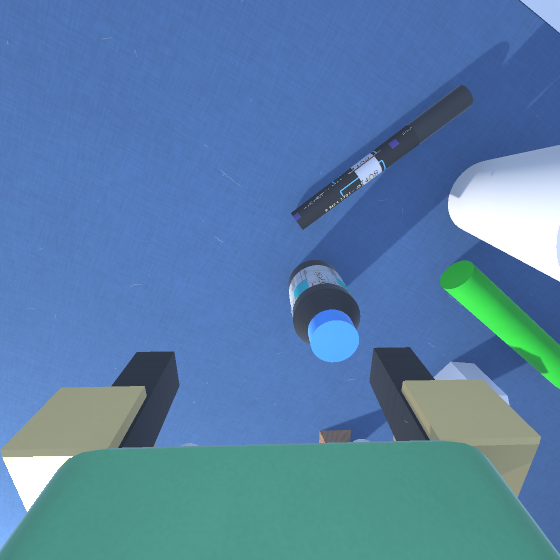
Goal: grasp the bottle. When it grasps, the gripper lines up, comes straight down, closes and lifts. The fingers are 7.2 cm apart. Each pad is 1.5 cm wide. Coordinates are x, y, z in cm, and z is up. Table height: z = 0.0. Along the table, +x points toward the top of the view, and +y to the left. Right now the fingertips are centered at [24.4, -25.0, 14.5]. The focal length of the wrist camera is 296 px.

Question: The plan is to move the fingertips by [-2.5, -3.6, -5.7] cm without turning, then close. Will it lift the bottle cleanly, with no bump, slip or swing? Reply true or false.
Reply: true

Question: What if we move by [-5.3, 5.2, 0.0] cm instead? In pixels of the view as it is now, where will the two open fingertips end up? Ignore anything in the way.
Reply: [69, 473] and [238, 468]

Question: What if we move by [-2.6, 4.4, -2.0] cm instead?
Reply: [99, 390] and [256, 386]
